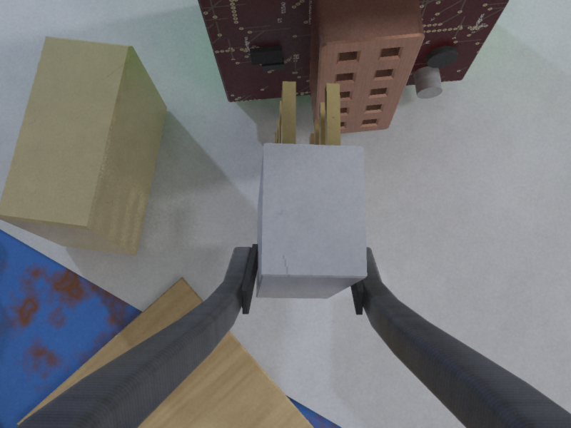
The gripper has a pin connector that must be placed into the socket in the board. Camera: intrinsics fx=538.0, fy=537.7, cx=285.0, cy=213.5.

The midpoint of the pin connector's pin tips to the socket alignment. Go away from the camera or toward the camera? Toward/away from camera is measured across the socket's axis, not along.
away
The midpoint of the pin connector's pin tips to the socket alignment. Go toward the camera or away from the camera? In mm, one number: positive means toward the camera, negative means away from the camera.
-3.2
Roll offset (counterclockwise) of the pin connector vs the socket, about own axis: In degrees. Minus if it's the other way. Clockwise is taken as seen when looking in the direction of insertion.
-6.0
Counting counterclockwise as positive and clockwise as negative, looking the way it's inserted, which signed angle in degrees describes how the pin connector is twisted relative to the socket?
-6.0°
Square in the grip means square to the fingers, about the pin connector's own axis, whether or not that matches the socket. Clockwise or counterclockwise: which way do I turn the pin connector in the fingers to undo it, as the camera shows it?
counterclockwise
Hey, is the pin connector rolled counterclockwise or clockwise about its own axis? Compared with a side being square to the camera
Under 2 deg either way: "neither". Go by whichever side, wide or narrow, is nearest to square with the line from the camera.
clockwise
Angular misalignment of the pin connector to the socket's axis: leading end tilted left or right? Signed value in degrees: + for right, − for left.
5.6
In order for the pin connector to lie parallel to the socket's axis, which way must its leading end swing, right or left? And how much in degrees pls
left, 5.6 deg
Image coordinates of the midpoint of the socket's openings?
(360, 94)
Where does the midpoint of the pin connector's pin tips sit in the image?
(301, 120)
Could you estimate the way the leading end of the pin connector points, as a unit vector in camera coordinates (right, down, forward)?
[0.01, -0.97, 0.24]
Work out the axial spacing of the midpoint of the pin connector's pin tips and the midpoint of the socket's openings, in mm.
5.5 mm
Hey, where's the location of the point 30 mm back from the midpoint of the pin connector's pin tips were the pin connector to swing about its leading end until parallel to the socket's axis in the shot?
(316, 260)
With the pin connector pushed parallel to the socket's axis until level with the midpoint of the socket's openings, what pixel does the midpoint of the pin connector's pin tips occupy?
(299, 96)
